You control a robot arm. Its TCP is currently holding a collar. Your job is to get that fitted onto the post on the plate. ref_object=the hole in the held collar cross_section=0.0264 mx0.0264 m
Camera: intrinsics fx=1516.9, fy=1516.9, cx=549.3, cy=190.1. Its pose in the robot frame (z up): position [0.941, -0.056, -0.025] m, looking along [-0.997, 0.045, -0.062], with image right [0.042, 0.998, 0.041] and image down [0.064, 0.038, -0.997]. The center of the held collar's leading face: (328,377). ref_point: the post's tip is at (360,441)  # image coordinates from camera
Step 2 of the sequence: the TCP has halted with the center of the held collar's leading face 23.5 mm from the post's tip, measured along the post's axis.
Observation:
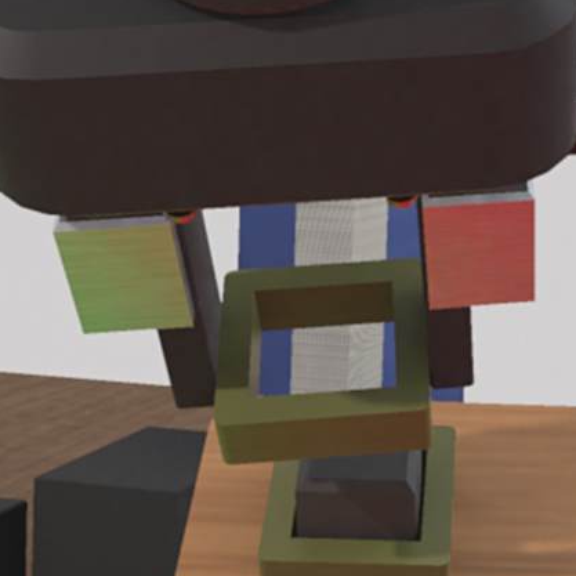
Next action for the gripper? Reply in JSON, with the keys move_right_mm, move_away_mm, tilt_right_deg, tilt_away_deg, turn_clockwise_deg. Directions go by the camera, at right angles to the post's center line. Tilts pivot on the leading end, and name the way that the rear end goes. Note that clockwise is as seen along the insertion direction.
{"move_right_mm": 5.7, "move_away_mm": 5.1, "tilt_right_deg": 4, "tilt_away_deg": 5, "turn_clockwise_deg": 5}
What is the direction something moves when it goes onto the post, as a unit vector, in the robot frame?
[-0.56, 0.00, -0.83]
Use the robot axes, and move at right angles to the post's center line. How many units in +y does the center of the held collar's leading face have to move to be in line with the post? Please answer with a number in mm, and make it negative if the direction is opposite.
5
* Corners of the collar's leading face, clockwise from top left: (232,311), (424,297), (433,449), (222,466)
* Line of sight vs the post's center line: 43.2°
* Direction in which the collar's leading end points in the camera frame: [-0.01, 0.74, 0.68]
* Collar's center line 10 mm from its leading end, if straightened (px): (327,339)
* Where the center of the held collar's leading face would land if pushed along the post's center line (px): (332,462)
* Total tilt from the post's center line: 6.1°
